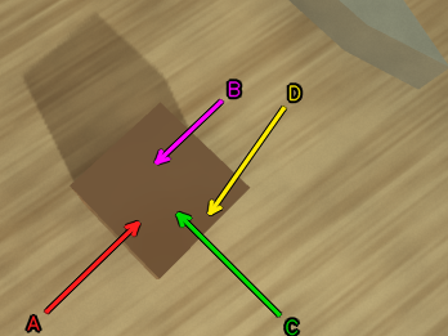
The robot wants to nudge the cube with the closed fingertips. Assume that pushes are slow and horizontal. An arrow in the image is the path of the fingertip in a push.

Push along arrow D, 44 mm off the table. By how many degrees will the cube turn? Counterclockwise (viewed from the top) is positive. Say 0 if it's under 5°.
-29
